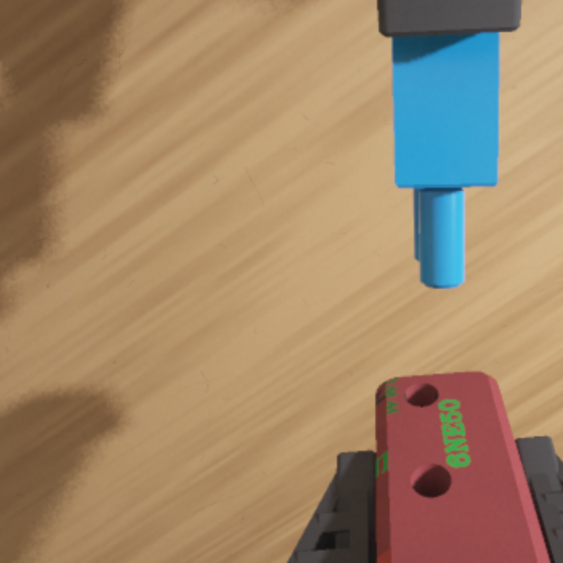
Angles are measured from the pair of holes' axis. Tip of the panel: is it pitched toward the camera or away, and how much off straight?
Toward, 20°
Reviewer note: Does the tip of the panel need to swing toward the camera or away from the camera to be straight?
The tip needs to swing 20° away from the camera.
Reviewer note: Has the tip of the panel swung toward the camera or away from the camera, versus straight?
The tip has swung 20° toward the camera.
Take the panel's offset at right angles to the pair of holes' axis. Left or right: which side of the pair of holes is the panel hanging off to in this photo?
right
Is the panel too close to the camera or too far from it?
Too far
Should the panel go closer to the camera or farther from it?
Closer
